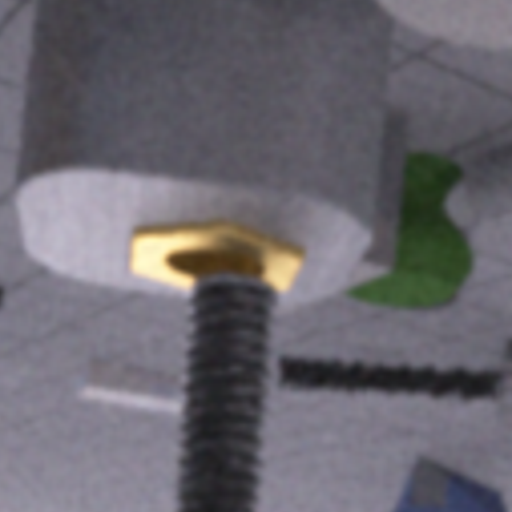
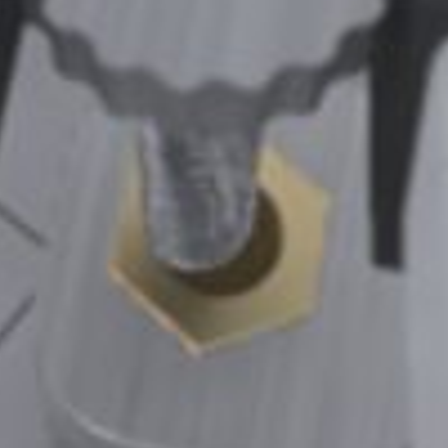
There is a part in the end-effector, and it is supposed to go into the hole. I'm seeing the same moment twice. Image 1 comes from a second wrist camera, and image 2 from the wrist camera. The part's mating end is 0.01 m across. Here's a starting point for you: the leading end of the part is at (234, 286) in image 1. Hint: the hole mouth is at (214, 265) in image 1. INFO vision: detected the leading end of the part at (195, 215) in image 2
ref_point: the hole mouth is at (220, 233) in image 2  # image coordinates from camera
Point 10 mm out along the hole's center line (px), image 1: (204, 357)
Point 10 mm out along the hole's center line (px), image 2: (226, 201)
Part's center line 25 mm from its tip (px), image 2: (200, 124)
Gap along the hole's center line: 1.7 mm
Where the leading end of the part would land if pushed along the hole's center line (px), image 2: (195, 220)
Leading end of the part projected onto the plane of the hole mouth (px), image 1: (235, 270)
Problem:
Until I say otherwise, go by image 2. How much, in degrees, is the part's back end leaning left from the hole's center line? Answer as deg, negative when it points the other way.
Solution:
1
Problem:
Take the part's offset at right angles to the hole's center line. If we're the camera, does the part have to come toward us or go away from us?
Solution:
toward us
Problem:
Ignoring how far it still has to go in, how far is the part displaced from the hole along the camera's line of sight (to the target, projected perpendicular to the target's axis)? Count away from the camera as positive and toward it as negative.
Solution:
+0.7 mm
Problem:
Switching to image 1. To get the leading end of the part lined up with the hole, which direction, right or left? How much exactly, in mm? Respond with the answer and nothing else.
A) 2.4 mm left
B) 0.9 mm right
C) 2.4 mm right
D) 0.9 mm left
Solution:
A
